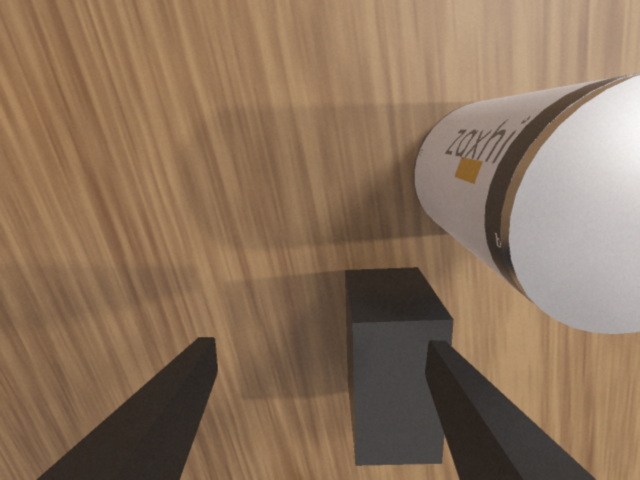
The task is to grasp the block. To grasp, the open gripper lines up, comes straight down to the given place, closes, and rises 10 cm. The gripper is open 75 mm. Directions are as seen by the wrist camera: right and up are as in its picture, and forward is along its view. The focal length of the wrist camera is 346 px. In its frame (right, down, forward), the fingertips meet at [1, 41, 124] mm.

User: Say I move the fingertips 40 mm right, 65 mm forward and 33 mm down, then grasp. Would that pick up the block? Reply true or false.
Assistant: true

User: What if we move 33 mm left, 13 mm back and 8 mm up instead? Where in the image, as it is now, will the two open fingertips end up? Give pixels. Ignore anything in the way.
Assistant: [101, 343] and [335, 346]

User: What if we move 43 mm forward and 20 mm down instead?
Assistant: [243, 365] and [399, 367]

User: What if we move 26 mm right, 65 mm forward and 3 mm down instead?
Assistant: [299, 319] and [437, 321]

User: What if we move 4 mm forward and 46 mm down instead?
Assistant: [220, 474] and [423, 478]
